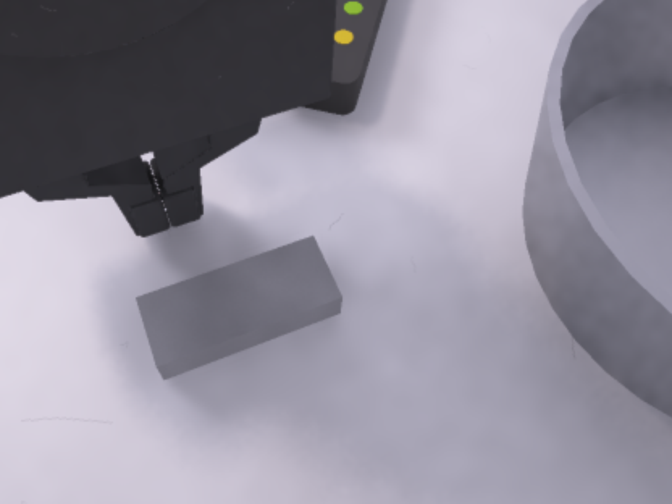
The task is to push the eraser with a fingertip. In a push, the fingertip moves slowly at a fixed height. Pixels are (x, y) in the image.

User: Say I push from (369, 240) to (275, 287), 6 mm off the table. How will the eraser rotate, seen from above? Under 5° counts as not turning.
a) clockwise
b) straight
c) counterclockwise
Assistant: b
